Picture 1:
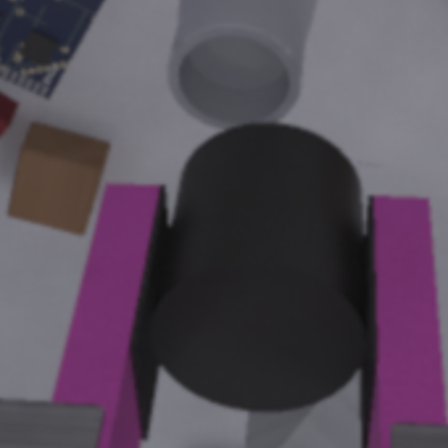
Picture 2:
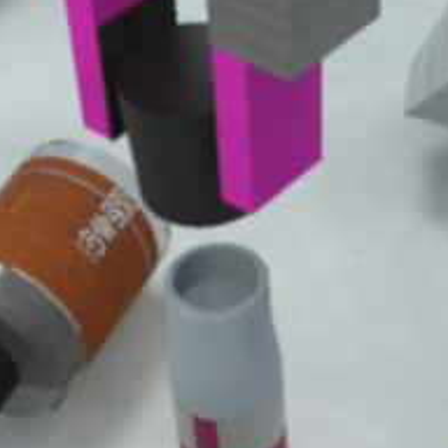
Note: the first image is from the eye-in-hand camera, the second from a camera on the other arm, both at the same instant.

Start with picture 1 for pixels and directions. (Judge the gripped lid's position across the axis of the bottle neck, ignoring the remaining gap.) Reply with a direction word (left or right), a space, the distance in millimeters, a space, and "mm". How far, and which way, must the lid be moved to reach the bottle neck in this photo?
left 7.8 mm

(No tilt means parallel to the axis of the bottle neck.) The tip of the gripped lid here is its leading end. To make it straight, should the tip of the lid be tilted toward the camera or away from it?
The tip should be tilted 3° toward the camera.

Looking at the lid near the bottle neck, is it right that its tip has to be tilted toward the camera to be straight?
Yes

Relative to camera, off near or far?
Far

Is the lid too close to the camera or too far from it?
Too far

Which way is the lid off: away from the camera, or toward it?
away
